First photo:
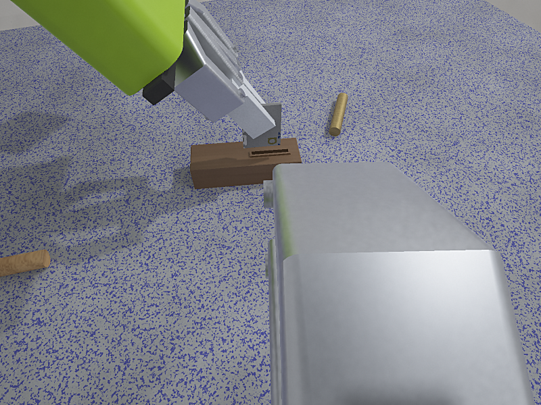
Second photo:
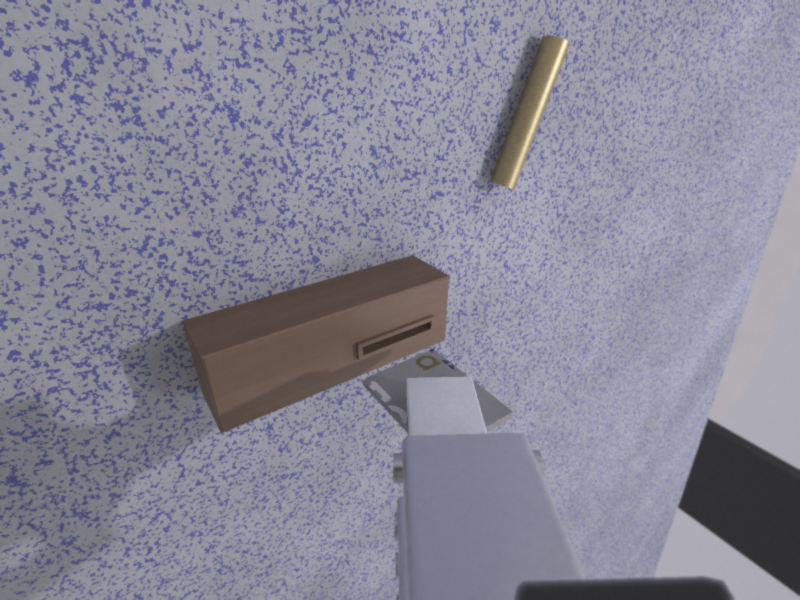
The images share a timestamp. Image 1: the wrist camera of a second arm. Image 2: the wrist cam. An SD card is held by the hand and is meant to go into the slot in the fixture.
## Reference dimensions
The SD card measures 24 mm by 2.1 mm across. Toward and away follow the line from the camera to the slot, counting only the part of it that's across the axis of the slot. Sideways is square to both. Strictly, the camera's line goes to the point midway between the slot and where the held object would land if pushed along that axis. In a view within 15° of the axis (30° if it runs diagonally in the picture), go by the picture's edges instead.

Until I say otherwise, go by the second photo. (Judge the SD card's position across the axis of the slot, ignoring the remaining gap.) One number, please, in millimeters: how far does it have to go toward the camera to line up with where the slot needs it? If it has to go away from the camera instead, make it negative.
-1.4 mm
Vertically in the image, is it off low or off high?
Low
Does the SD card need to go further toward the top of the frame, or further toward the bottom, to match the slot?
Further toward the top
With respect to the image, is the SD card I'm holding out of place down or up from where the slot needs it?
down
